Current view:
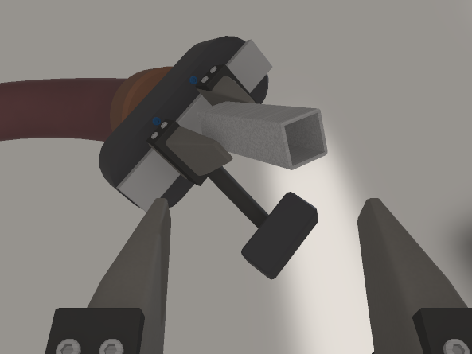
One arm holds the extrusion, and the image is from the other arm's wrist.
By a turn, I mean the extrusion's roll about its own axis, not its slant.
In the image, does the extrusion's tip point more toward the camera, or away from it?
Toward
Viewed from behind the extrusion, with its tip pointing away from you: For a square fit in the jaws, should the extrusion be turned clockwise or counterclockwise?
Clockwise
